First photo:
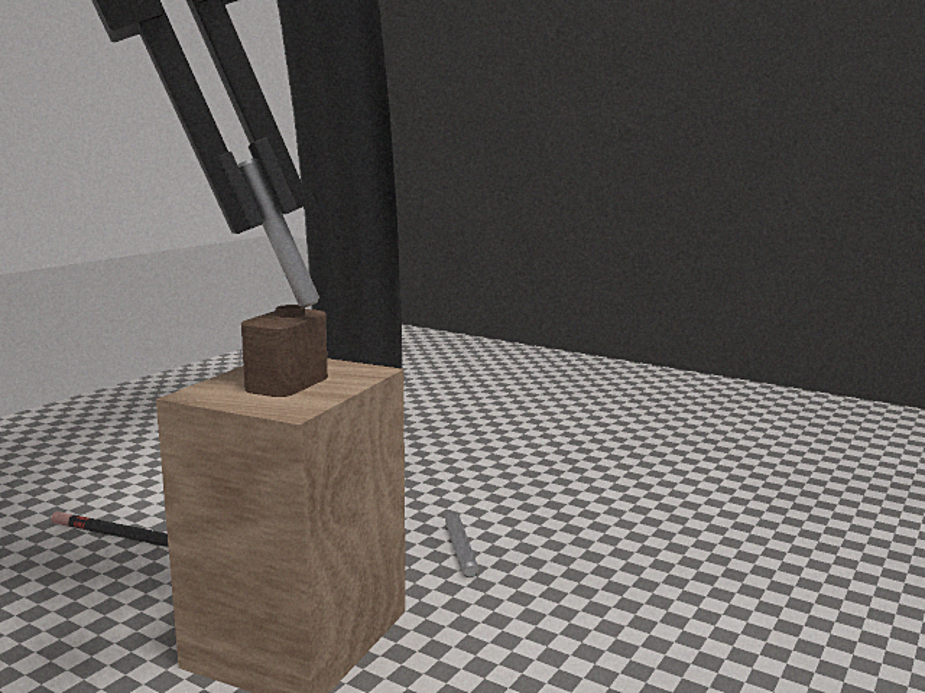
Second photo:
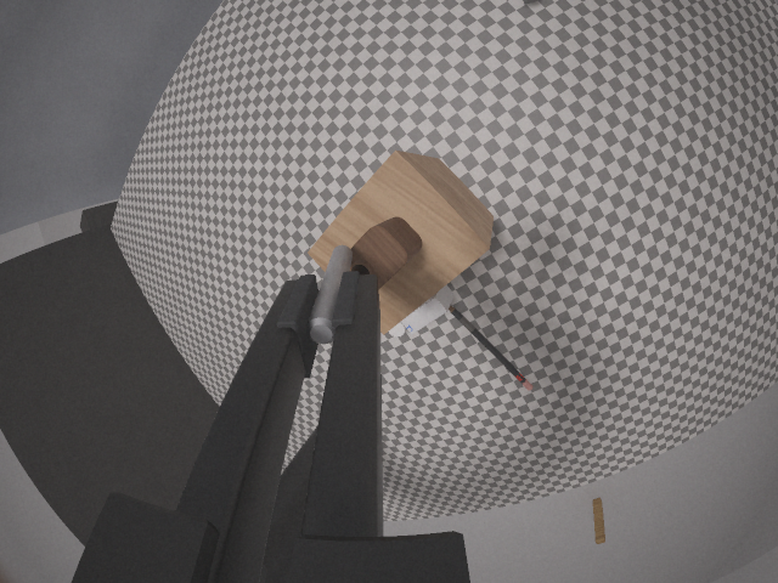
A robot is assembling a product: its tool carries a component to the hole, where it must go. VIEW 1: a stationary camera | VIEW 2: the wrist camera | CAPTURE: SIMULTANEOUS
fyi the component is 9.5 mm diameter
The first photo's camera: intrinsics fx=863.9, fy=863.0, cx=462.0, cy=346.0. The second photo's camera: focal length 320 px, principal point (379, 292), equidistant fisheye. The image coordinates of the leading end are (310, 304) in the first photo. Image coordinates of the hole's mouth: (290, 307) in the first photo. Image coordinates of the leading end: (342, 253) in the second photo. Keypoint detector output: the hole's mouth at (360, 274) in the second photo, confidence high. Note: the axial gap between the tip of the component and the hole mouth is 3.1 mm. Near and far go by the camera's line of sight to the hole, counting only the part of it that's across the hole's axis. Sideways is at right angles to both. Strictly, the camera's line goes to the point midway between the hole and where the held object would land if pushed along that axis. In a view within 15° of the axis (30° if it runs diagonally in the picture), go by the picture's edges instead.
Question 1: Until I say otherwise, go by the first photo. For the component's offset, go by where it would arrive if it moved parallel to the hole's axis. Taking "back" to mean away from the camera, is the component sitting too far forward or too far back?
too far forward
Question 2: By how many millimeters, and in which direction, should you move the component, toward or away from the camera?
10 mm away from the camera
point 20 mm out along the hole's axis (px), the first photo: (288, 262)
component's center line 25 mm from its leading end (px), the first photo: (286, 251)
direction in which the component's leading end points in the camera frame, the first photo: [0.36, 0.89, 0.27]
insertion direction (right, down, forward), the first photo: [-0.01, 0.97, 0.25]
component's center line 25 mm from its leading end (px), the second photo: (336, 275)
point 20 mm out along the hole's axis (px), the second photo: (341, 289)
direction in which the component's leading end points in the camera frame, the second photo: [0.00, -0.47, 0.88]
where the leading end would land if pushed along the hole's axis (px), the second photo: (345, 251)
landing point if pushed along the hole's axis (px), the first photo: (310, 311)
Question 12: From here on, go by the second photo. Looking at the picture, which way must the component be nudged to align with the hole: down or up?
Down
